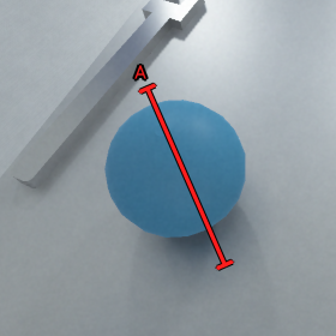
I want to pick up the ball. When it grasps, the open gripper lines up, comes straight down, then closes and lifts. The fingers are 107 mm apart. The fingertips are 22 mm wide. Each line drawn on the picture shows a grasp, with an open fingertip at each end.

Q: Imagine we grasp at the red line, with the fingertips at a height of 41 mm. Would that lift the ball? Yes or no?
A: Yes
